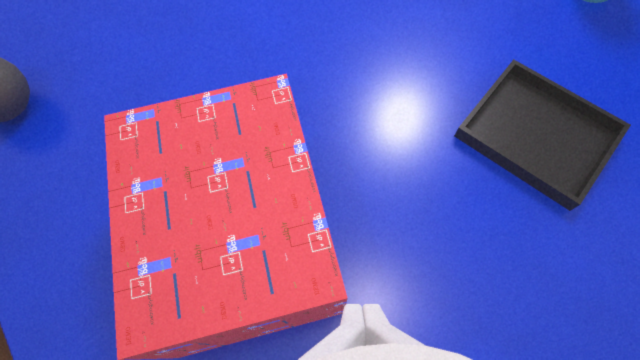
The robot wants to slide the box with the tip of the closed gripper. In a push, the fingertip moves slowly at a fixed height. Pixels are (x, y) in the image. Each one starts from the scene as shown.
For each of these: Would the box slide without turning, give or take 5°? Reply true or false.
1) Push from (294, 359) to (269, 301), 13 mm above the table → true
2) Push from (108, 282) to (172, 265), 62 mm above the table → false
